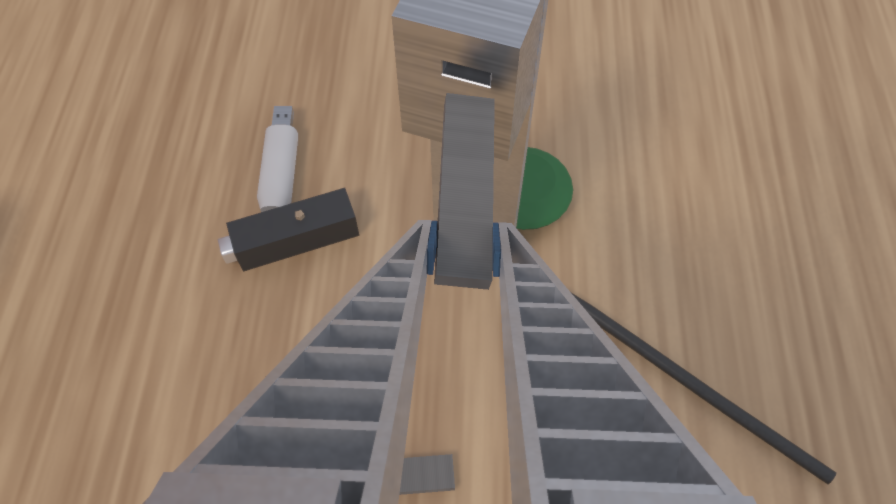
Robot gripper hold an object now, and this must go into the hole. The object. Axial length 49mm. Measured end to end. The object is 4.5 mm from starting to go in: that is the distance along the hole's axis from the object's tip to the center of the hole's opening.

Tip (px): (469,101)
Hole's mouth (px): (465,74)
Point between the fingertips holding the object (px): (464,232)
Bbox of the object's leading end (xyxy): [444, 92, 494, 110]
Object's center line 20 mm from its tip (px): (466,169)
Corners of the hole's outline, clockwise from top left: (441,61), (490,73), (489,87), (442,74)
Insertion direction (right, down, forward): [0.33, -0.82, 0.46]
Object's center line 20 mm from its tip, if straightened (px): (440,166)

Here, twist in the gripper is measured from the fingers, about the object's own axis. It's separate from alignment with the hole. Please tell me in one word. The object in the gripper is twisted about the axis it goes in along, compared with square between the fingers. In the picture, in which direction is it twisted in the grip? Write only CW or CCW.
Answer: CW

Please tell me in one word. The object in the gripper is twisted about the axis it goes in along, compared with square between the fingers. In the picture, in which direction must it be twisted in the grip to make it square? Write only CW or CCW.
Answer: CCW

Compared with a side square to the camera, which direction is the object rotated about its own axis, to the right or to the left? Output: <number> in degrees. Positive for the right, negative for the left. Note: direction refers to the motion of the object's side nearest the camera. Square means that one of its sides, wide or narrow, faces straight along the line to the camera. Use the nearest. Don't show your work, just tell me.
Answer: 7.6

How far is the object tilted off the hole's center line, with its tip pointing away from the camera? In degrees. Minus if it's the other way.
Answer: 5.9

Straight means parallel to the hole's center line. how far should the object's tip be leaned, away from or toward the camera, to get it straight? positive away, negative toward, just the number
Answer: -5.9°

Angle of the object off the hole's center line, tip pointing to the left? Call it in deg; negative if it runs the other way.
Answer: 16.2

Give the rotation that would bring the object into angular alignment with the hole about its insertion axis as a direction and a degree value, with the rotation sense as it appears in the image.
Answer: anticlockwise 7.6 deg

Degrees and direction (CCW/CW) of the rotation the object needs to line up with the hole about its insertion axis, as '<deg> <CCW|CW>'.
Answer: 7.6 CCW

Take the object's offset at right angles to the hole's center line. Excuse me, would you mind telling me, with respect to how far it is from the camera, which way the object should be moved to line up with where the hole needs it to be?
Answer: Nearer the camera
